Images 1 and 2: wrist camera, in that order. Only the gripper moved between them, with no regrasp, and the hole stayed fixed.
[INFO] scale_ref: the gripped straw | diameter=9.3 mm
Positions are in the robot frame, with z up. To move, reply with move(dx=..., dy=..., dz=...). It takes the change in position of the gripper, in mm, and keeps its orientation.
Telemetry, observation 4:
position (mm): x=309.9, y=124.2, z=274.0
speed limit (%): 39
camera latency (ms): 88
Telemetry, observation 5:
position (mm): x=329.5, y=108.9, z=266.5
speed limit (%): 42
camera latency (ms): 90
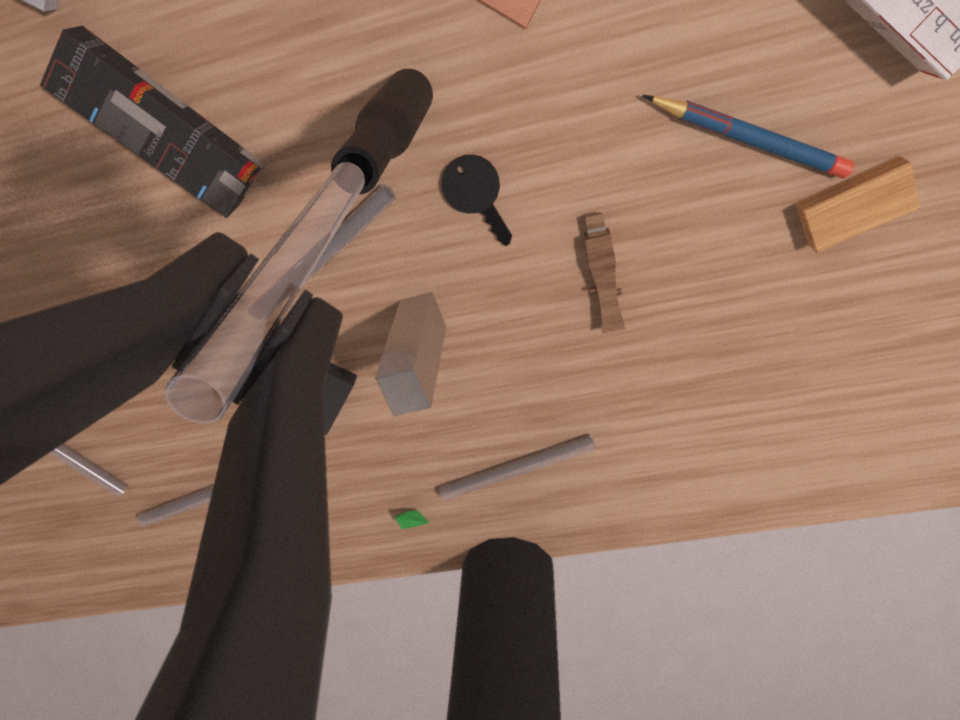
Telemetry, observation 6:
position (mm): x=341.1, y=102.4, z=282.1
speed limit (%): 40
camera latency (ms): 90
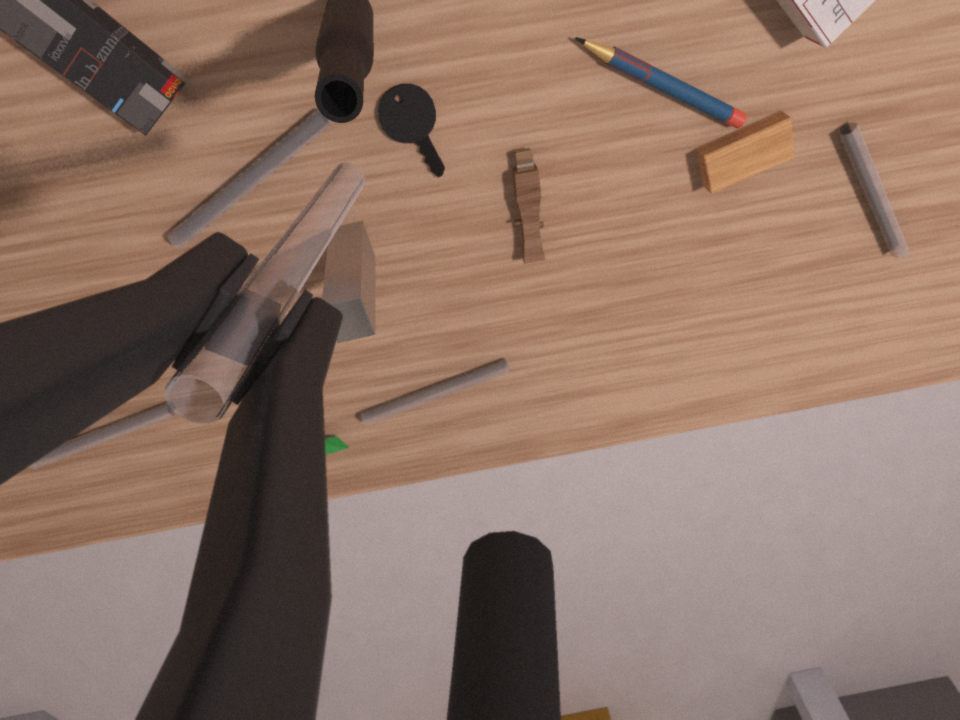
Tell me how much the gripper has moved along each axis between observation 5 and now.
x=11.6, y=-6.5, z=15.6
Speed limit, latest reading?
40%
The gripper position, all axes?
x=341.1, y=102.4, z=282.1
